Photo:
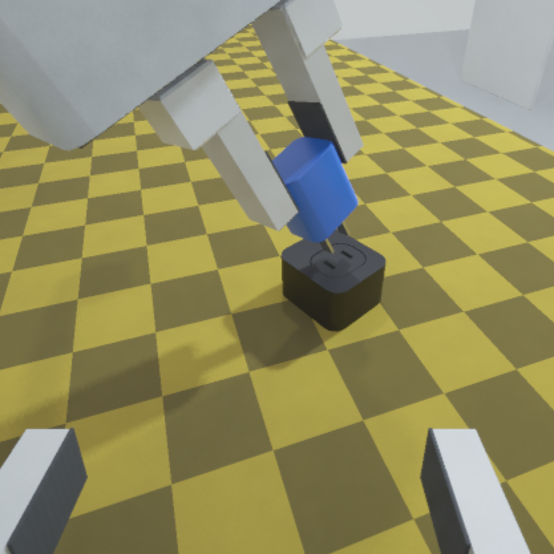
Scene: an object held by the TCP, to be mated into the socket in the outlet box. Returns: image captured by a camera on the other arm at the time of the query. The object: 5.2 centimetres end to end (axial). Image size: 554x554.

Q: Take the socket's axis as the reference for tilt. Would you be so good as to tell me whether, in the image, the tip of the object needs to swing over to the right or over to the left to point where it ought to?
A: It needs to swing 23° over to the left.

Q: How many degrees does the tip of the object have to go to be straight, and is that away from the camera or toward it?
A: 9°, toward the camera

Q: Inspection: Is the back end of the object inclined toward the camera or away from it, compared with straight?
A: The back end is inclined 9° toward the camera.
